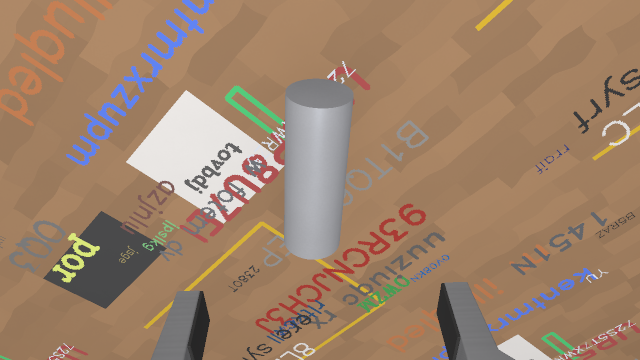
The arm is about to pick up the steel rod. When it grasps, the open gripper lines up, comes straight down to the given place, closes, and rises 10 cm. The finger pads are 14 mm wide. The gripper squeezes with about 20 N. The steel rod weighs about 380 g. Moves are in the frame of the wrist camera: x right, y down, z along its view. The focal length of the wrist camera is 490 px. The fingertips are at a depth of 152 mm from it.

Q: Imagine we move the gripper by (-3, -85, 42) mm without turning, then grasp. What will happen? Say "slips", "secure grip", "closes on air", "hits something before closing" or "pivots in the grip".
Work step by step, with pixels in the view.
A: Open fingertips: (224, 64) and (405, 58)
Their height above the table: 12 mm
Way in: clear.
Between the pads: nothing. They close 5 mm to the side of it.
Answer: closes on air

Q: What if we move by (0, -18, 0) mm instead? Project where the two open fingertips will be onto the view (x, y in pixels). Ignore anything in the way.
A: (206, 248) and (438, 240)

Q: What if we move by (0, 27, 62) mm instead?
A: (239, 330) and (404, 325)

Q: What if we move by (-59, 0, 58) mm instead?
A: (99, 270) and (267, 265)

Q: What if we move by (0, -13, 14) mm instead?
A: (216, 256) and (428, 249)
